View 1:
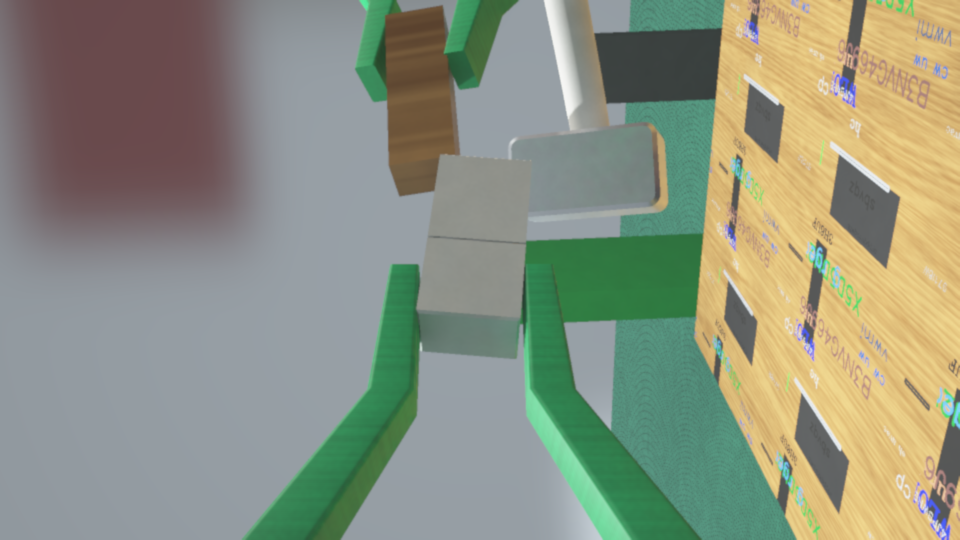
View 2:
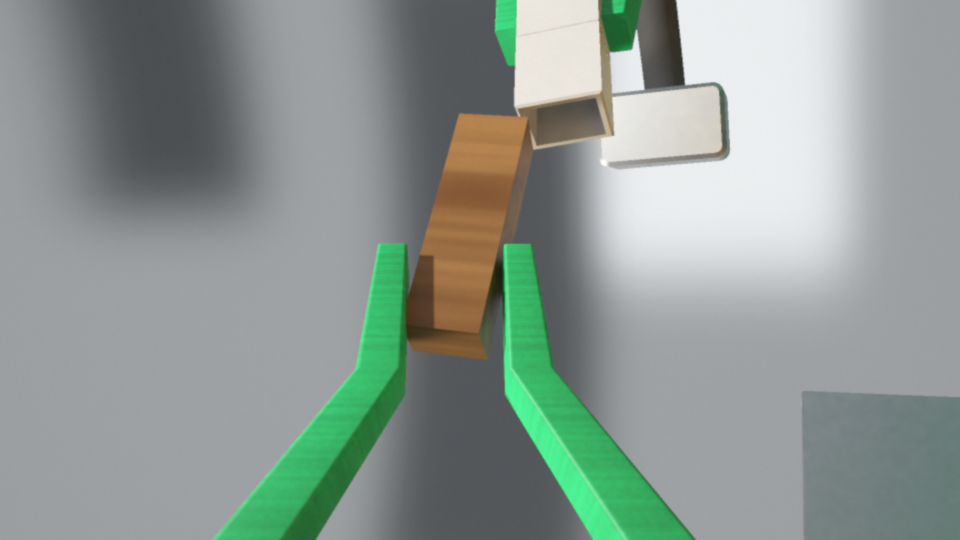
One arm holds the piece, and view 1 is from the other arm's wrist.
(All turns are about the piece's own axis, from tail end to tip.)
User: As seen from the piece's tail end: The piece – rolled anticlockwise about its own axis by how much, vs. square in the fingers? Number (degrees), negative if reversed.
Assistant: 10
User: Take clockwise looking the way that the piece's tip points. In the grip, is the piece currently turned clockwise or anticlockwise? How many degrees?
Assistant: anticlockwise, 10°
